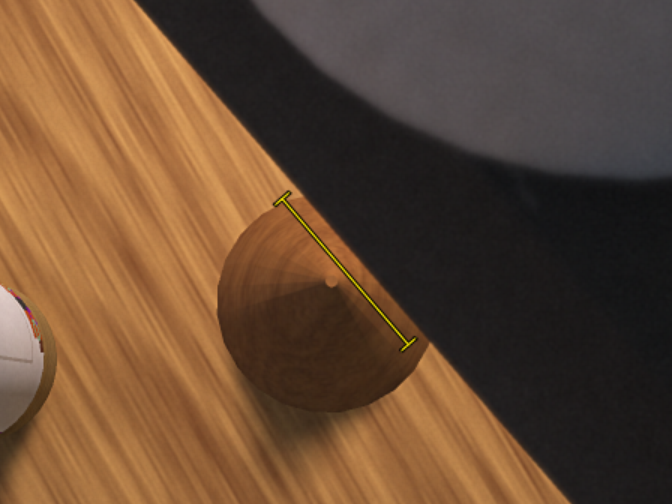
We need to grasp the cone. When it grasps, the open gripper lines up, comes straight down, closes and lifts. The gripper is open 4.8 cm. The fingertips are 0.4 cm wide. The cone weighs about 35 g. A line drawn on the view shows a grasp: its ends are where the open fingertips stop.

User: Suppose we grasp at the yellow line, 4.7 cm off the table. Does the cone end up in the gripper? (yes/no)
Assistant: no
